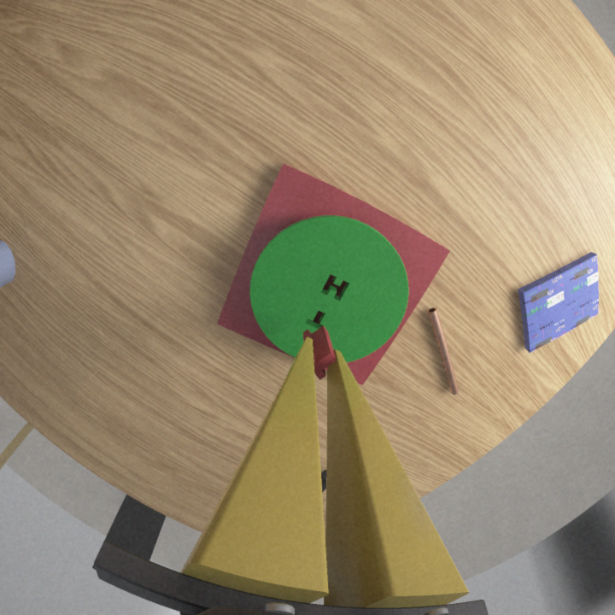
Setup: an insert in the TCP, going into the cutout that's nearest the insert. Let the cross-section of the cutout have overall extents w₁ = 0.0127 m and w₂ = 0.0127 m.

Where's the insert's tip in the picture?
(317, 334)
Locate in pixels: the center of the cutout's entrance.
(317, 319)
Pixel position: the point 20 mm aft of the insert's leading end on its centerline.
(319, 346)
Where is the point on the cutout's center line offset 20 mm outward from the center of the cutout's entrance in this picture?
(317, 334)
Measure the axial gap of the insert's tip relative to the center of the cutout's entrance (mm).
20.3
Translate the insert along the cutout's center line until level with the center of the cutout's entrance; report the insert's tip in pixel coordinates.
(317, 319)
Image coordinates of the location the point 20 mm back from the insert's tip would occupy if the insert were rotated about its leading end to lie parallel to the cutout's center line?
(316, 352)
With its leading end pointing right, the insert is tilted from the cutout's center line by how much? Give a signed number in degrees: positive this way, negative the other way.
-4
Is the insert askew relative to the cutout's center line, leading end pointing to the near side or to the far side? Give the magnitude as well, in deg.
10° to the far side
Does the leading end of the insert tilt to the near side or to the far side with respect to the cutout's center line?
Far side
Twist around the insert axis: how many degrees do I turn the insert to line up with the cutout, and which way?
29°, counterclockwise
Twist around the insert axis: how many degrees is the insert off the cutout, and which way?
29°, clockwise
